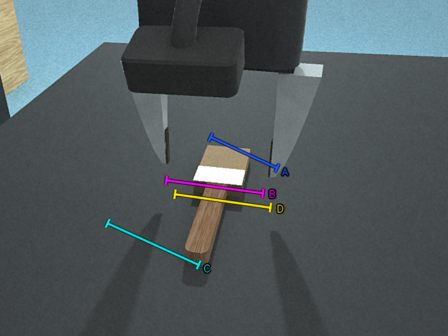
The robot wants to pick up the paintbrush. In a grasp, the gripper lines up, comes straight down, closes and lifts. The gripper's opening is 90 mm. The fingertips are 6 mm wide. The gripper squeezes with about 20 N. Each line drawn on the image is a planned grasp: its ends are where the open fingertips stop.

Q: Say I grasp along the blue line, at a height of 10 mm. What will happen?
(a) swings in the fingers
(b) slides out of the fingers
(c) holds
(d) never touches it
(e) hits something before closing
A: b
